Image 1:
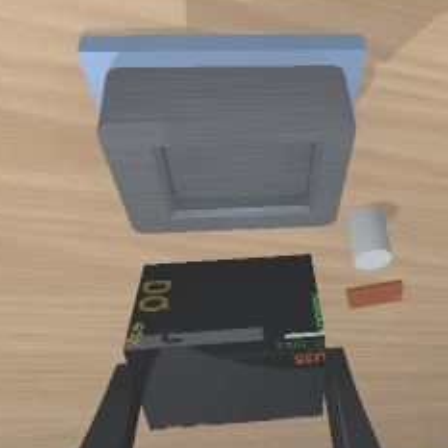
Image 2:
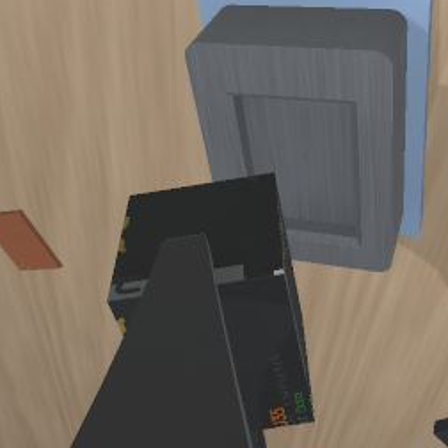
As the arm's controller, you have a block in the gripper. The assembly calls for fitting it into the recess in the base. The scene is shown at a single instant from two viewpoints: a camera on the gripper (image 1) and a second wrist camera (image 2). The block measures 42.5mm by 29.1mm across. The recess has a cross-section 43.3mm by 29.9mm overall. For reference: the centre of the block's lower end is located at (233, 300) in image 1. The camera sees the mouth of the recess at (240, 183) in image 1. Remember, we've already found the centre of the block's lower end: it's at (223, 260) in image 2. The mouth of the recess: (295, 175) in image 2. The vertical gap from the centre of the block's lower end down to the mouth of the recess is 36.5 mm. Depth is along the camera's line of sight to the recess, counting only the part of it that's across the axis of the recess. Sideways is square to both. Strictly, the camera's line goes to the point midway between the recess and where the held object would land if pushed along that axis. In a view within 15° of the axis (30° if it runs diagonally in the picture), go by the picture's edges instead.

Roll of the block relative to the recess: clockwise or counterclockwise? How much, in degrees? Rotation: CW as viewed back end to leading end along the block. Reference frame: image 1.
counterclockwise, 3°

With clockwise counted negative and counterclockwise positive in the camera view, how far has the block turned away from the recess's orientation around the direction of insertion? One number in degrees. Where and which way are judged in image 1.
+3°

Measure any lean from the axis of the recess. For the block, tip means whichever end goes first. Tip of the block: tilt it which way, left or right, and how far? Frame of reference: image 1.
2° to the left

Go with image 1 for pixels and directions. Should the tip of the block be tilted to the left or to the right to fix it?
The tip should be tilted to the left.

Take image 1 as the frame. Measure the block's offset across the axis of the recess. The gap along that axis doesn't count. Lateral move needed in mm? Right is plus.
3.4 mm

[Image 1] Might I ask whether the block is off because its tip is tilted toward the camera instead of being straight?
No

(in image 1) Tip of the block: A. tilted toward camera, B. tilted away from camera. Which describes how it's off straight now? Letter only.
B

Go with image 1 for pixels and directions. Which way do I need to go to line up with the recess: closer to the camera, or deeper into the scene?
Closer to the camera.

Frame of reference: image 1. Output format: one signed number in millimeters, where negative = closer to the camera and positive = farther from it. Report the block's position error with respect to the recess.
5.6

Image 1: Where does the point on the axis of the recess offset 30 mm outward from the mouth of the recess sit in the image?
(245, 269)

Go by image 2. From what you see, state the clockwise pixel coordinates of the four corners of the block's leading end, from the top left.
(129, 195), (274, 172), (302, 315), (182, 334)

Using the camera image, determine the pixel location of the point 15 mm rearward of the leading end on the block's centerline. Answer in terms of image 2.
(223, 312)

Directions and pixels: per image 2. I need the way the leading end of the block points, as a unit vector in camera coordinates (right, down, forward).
[-0.08, -0.60, 0.79]

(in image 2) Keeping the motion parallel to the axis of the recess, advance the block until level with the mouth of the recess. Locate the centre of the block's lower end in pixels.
(274, 162)

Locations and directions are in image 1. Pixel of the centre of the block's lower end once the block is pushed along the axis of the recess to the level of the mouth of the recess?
(230, 195)
